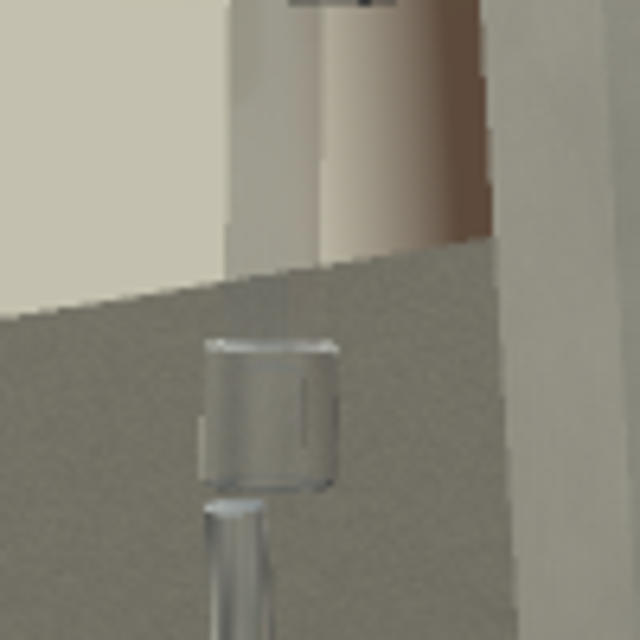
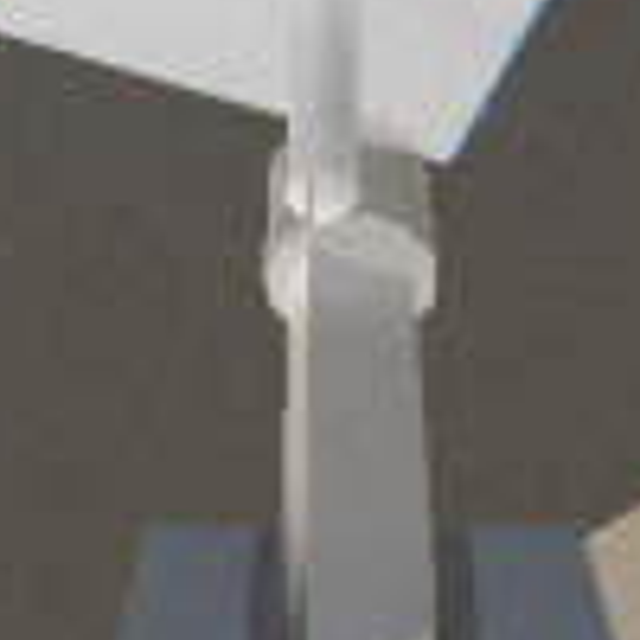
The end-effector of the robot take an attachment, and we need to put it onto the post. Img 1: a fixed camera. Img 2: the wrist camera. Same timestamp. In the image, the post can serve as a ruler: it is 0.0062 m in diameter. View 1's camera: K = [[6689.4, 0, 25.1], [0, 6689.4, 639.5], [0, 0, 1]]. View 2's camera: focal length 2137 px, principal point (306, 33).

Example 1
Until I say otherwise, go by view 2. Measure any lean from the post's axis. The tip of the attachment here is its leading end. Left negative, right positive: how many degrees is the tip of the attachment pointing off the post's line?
-2°
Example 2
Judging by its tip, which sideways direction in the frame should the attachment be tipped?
Right
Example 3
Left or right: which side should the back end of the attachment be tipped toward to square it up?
Left
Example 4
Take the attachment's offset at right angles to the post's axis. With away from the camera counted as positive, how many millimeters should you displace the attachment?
3.5 mm
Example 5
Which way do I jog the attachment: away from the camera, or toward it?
away
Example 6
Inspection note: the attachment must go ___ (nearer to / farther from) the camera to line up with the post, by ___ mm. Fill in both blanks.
Farther from, 3.5 mm
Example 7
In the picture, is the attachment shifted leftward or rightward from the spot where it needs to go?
It's shifted rightward.
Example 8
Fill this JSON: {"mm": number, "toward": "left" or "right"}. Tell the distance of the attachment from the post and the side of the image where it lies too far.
{"mm": 2.1, "toward": "right"}
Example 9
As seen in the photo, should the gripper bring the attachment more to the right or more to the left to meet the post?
It should bring it more to the left.
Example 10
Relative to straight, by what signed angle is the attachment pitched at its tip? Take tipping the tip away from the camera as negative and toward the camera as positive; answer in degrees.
-8°
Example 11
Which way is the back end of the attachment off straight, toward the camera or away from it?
Toward the camera, by 8°.
